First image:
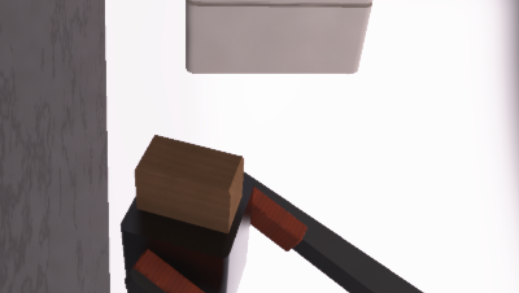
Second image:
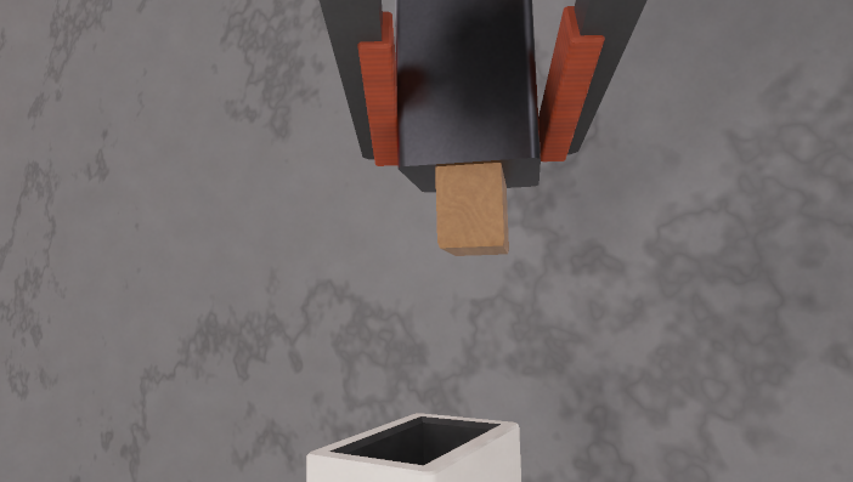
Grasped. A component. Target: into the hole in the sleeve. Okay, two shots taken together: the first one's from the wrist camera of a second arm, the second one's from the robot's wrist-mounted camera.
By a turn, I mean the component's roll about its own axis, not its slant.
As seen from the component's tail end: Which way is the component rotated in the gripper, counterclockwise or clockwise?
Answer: Clockwise
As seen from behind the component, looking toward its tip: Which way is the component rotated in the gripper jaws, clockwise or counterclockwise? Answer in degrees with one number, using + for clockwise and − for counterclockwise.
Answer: 10
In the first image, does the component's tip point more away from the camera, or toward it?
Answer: Toward
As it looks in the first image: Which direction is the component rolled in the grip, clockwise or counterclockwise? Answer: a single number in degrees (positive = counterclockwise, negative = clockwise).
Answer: 10
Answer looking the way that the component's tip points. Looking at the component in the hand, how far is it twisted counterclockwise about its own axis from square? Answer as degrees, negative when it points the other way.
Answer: -10
